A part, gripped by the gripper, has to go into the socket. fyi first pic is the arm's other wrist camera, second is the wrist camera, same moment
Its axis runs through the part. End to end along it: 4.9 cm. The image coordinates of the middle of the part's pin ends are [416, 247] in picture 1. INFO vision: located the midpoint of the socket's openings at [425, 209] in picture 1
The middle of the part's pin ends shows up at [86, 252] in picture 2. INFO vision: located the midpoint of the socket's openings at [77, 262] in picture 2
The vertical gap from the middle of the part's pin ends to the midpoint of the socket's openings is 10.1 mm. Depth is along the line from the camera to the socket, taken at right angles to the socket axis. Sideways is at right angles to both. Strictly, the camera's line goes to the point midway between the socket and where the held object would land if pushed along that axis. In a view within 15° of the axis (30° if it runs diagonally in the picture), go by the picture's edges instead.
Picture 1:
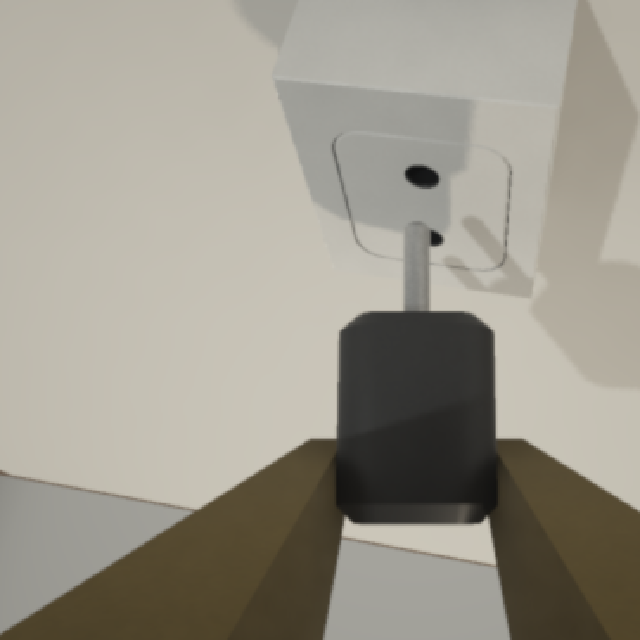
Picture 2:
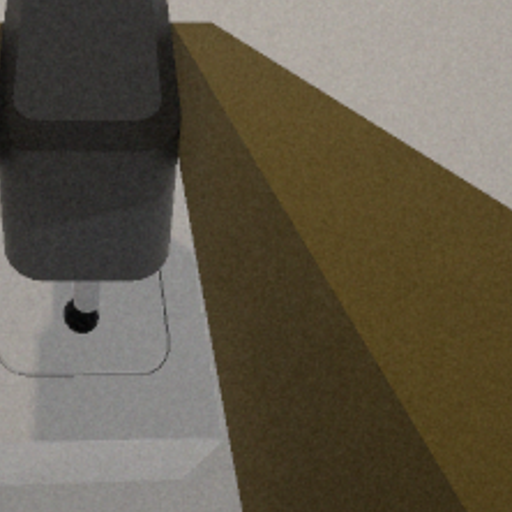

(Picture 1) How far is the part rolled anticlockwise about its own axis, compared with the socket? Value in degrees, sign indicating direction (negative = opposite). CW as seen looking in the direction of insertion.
-5

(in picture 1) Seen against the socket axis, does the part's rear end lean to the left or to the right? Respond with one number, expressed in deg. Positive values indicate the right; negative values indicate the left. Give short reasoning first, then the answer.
Tip at [416, 247]
30 mm back along its center line: [416, 412]
If it were straight, that would be at [380, 400]
The difference has a component of 39.0 px to the right
At about 5.95 px/mm, that's 39.0 / 5.95 = 6.6 mm
Its rear end leans asin(6.6 / 30) = 13° that way, so its tip points to the left
So: 13

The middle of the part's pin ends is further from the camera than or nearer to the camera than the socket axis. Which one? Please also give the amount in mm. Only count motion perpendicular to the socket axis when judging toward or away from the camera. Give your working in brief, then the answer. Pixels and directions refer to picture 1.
Picture 1: tip at [416, 247], socket at [425, 209]
Picture 2: tip at [86, 252], socket at [77, 262]
Let g be the gap along the axis, d the offset away from picture 1's camera, and s the offset to the right in picture 1
s ≈ 0.0 mm
In picture 1 it looks 6.8 mm out along the axis: 0.82 g + 0.57 d = 6.8
In picture 2 it looks 2.2 mm out along the axis: 0.45 g + 0.86 d - 0.24 s = 2.2
Solving: g = 10.2 mm, d = -2.8 mm
So: 2.8 mm nearer

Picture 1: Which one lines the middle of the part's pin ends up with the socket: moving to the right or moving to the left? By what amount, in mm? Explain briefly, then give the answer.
Tip at [416, 247], socket at [425, 209]
Gap along the axis ≈ 10.1 mm
Pushed straight in, it lands at [427, 200]
Its miss has a component of 0.2 px to the right
Scale that way ≈ 5.38 px/mm
Offset = 0.2 / 5.38 = 0.0 mm
So: 0.0 mm

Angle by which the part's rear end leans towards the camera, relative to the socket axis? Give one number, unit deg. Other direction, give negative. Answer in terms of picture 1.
-10

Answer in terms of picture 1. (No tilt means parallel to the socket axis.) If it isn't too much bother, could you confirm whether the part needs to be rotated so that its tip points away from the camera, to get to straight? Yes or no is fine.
Yes
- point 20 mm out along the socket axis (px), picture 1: [403, 301]
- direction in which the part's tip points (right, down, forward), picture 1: [0.00, -0.98, 0.19]
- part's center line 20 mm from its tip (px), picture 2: [86, 174]
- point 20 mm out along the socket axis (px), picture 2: [100, 211]
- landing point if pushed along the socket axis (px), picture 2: [75, 277]

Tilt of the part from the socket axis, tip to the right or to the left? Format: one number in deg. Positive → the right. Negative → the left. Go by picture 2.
15
